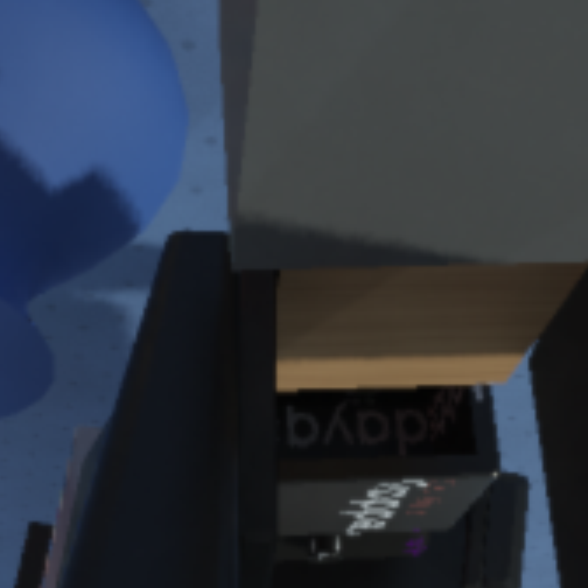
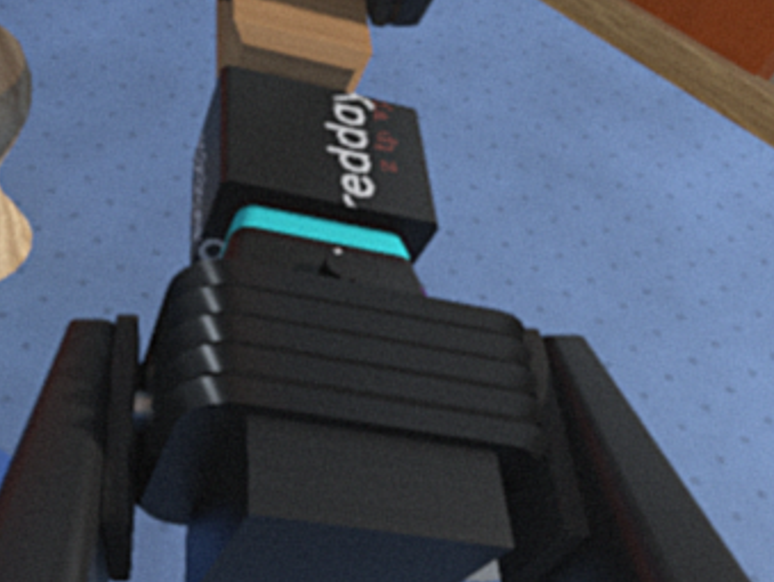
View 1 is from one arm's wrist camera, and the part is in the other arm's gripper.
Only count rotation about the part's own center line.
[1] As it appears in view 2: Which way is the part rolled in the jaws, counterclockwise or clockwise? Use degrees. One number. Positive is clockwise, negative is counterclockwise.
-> 12
